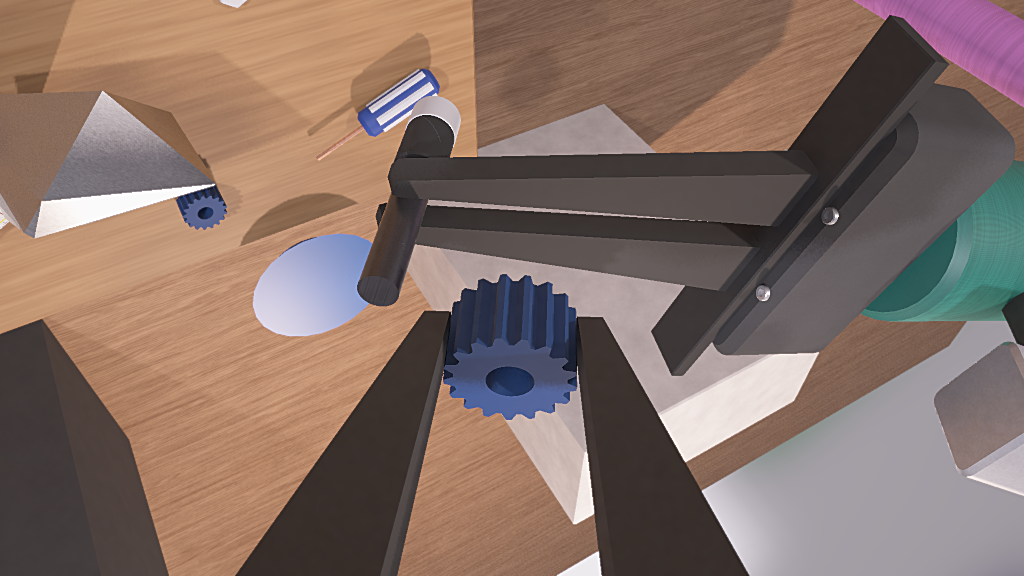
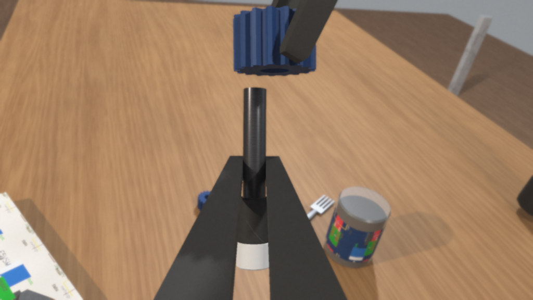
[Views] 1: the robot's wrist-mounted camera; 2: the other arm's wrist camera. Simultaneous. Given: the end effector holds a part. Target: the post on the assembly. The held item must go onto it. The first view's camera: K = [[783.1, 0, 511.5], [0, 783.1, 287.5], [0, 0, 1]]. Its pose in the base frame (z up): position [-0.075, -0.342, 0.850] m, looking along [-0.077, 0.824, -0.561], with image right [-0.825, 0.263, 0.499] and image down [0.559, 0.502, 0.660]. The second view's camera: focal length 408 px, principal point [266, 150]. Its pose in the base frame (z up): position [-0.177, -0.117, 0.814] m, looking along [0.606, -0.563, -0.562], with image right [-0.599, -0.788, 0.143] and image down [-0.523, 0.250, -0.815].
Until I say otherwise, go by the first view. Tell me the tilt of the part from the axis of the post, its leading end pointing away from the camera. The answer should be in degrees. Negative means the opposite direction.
-1

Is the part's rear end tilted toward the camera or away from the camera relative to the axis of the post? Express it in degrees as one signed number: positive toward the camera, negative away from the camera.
-1

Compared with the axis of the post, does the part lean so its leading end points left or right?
left

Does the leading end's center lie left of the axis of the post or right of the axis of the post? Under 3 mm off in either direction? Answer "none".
right
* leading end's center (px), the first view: [514, 317]
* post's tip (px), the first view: [377, 291]
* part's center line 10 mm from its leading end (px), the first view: [511, 354]
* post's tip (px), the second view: [254, 89]
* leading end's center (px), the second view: [274, 70]
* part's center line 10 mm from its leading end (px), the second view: [274, 39]
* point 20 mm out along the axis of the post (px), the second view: [255, 39]
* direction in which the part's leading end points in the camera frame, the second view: [0.01, 1.00, 0.05]
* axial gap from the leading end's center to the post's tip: 1.1 mm
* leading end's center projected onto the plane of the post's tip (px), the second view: [274, 74]
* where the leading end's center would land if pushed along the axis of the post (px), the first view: [514, 314]
